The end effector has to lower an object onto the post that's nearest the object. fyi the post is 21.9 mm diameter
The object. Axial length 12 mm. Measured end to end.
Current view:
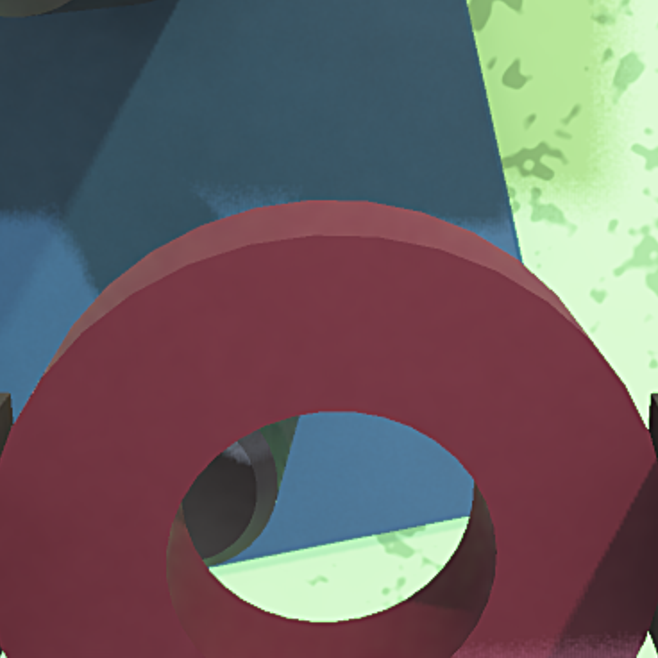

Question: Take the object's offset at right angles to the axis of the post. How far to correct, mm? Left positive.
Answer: 15 mm

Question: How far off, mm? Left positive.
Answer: -15 mm

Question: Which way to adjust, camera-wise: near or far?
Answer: Far.

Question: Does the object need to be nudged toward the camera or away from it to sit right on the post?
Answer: Away from it

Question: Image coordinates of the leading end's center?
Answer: (328, 492)

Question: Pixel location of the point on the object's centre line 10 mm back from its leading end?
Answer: (332, 550)

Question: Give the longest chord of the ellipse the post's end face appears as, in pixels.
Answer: 164 px

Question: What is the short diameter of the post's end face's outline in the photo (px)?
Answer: 148 px

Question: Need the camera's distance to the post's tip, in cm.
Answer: 12.5 cm

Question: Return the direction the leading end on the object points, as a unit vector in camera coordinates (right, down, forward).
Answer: [-0.07, -0.25, 0.97]

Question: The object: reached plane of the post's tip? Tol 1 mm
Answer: no

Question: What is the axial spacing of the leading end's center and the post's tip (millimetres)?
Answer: 17 mm

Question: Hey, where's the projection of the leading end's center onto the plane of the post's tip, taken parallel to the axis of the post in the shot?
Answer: (341, 419)

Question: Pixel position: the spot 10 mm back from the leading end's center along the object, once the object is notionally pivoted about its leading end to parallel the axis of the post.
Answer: (319, 548)

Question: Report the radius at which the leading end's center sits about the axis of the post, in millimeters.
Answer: 20 mm
